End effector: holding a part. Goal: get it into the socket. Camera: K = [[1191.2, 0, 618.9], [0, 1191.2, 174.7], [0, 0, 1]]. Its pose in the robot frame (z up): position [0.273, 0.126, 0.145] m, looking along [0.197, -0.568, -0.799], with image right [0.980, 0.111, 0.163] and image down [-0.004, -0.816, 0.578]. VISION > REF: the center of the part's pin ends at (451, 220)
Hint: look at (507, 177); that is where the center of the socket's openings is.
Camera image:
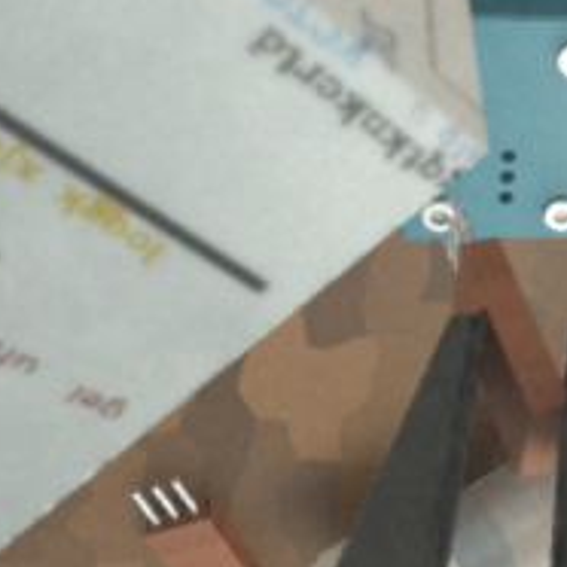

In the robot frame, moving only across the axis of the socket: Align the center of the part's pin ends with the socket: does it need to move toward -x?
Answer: no
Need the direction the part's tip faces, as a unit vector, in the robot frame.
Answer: [-0.25, 0.14, -0.96]
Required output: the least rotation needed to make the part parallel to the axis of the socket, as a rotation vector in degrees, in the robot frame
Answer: [-8, -14, 0]
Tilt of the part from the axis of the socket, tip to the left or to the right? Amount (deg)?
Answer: left, 13°
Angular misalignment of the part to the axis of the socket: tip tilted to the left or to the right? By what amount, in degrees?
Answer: left, 13°
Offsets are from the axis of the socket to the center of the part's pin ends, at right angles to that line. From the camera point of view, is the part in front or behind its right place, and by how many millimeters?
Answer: In front, 8.7 mm
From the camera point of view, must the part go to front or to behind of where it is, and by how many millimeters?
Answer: To behind, 8.7 mm
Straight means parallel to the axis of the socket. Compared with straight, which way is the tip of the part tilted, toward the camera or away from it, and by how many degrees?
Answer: Toward the camera, 10°
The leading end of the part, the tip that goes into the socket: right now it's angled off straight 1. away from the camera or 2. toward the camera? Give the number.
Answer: 2
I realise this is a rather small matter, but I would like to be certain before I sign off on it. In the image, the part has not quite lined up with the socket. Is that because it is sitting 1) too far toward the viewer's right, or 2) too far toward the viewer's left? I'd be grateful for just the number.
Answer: 2
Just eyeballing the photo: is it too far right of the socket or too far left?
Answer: It's too far left.
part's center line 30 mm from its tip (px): (535, 420)
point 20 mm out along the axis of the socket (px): (521, 270)
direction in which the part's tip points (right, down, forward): [-0.38, -0.67, 0.63]
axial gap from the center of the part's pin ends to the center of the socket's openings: 19.5 mm
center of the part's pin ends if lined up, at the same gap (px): (520, 267)
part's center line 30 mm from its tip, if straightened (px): (466, 402)
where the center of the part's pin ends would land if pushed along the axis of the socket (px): (444, 132)
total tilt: 17°
